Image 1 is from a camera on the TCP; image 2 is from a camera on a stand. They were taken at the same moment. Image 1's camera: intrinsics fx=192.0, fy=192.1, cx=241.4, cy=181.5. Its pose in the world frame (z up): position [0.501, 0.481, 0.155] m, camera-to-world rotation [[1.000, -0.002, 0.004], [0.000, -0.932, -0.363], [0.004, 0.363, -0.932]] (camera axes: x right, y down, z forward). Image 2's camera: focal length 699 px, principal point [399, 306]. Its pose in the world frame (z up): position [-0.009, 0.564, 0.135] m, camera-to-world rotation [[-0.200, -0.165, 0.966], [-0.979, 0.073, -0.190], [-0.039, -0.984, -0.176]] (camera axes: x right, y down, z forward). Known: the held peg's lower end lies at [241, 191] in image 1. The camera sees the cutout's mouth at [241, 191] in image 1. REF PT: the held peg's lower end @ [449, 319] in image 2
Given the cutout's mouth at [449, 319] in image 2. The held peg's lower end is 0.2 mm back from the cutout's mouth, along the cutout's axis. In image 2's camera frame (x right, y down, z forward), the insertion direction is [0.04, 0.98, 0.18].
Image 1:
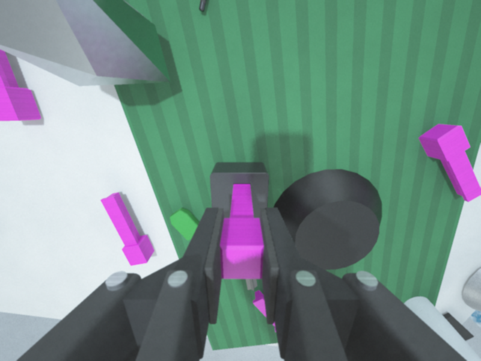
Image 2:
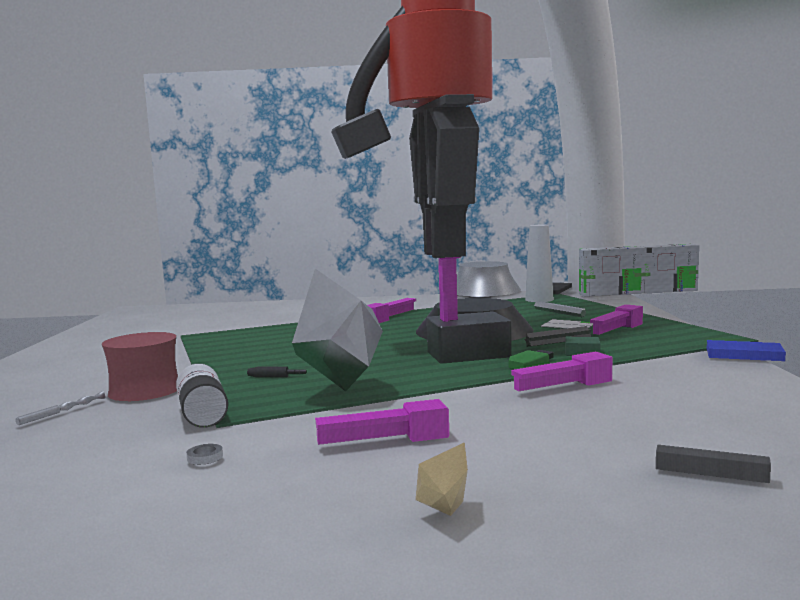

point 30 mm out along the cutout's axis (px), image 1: [242, 212]
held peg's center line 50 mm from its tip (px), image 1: [241, 234]
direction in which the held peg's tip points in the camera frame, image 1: [0.00, -0.36, 0.93]
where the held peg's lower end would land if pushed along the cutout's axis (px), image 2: [449, 319]
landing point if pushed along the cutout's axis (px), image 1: [241, 191]

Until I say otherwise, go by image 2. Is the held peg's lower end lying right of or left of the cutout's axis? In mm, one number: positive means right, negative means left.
0.0

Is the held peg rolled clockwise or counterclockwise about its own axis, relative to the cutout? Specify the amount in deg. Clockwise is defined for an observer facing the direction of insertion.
0°

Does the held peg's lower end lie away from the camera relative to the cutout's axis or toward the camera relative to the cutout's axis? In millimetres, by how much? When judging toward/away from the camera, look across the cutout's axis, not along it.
0.0 mm

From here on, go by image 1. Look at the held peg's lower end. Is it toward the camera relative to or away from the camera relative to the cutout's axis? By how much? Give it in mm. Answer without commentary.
0.0 mm

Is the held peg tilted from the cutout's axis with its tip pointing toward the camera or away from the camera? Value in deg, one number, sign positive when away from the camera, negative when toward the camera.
0

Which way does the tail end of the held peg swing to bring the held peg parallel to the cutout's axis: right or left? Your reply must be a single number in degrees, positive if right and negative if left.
0
